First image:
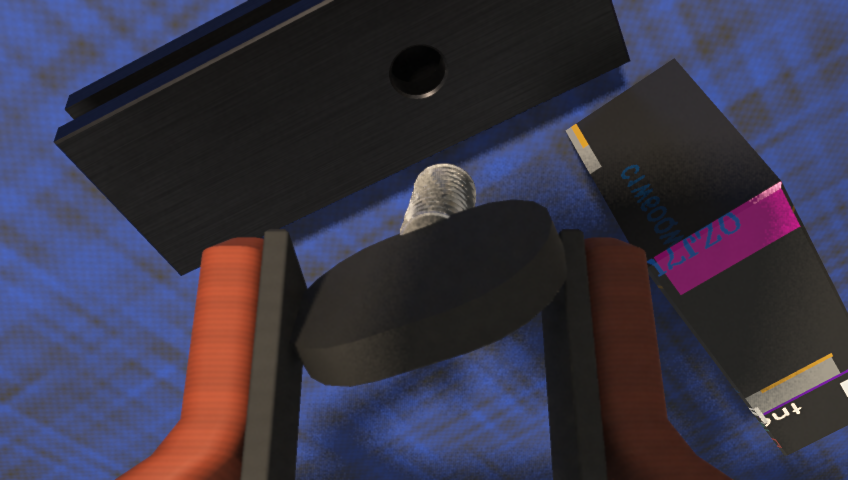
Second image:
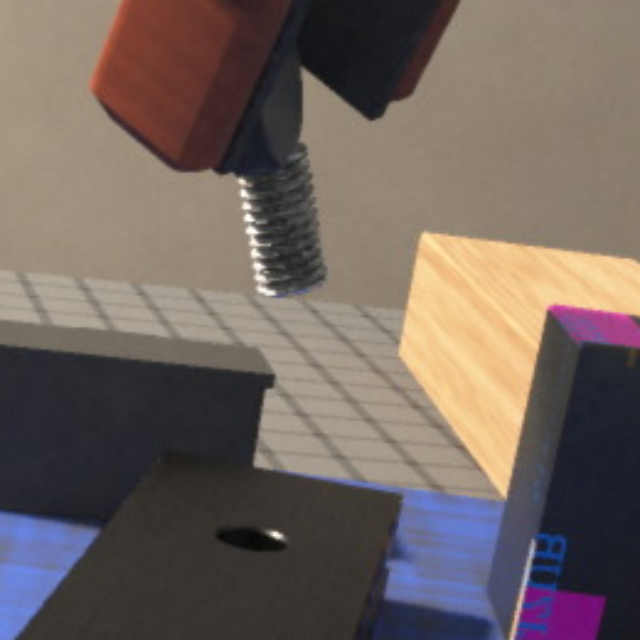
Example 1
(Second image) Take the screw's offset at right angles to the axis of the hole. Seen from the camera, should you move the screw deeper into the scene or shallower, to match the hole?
Deeper

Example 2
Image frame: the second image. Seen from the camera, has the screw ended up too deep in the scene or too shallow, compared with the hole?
Too shallow

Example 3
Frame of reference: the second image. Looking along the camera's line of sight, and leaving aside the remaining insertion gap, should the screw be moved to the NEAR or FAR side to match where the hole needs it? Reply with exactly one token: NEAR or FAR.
FAR

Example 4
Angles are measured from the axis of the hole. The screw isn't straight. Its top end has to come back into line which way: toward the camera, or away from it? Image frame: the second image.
away

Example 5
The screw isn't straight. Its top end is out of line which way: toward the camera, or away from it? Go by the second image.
toward

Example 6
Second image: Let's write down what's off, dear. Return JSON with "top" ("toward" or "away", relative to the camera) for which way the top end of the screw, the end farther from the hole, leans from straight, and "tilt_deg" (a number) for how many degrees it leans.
{"top": "toward", "tilt_deg": 8}

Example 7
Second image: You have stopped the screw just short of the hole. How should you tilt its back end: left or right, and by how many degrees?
Right, 19°
